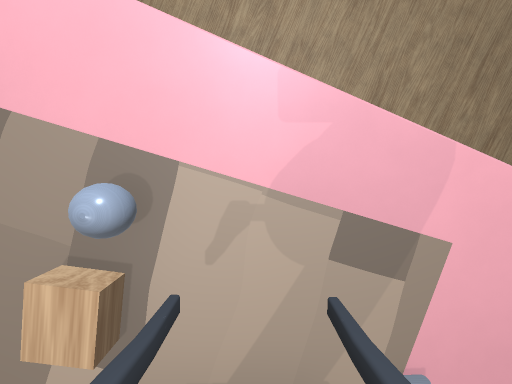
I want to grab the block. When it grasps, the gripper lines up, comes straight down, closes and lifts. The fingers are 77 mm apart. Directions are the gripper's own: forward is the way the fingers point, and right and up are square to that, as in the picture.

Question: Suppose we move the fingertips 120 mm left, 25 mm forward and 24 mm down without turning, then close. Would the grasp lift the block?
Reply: Yes
